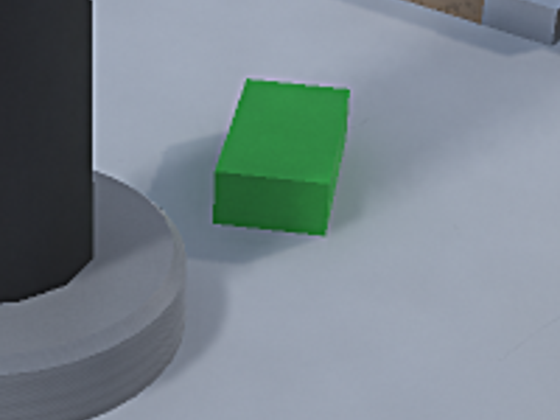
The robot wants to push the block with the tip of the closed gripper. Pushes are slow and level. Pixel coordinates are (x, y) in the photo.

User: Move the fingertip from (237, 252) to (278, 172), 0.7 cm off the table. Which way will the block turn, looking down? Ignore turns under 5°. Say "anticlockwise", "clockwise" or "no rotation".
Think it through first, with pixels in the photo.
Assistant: In the photo, it goes mostly up.
The center of mass is at (284, 153).
The push's line passes through the center of mass.
Pushing up, through the center of mass, slides it with almost no turn.
Answer: no rotation
